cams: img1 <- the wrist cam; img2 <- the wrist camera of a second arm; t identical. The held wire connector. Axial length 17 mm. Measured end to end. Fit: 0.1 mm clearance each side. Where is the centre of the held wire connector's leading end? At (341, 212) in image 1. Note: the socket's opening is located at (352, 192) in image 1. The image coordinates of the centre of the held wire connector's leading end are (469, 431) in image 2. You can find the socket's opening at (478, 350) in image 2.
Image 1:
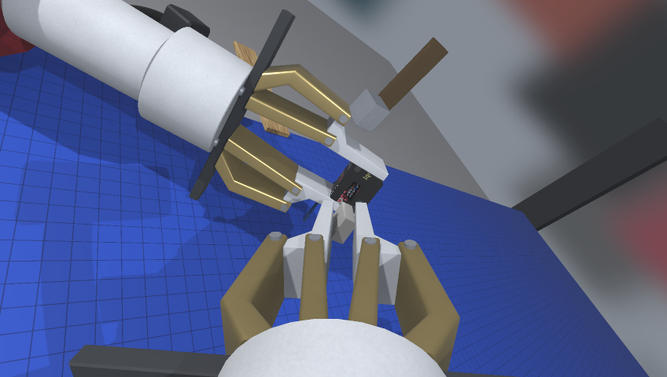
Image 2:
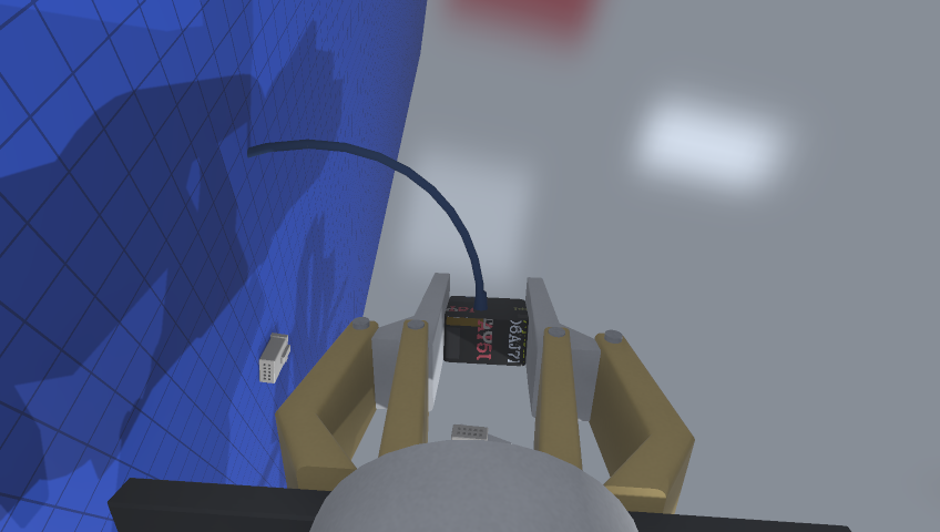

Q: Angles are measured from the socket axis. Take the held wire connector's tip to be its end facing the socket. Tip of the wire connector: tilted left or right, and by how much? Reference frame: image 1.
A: Left by 10°
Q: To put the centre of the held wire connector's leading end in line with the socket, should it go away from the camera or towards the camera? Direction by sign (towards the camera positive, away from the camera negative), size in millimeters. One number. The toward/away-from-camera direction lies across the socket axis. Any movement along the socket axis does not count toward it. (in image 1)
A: 0
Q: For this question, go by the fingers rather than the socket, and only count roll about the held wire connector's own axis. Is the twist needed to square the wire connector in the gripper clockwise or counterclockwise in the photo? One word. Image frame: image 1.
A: counterclockwise
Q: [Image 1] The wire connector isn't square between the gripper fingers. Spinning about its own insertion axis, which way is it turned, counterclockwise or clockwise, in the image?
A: clockwise
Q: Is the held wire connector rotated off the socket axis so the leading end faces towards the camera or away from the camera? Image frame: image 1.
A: Towards
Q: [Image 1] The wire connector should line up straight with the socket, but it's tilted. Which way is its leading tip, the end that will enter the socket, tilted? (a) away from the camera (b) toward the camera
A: b
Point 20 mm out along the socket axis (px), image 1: (350, 206)
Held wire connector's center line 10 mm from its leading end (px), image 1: (342, 223)
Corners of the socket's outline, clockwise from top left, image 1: (353, 181), (362, 186), (350, 202), (342, 196)
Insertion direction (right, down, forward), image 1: [0.10, -0.40, 0.91]
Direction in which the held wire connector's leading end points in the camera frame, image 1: [-0.07, -0.50, 0.86]
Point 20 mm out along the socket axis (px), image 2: (476, 401)
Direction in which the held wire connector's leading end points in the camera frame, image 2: [0.03, -0.90, -0.43]
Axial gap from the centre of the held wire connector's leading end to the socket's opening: 30 mm
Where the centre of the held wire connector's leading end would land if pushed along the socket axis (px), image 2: (473, 355)
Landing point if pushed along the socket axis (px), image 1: (345, 190)
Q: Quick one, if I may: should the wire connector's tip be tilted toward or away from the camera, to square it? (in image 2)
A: Away
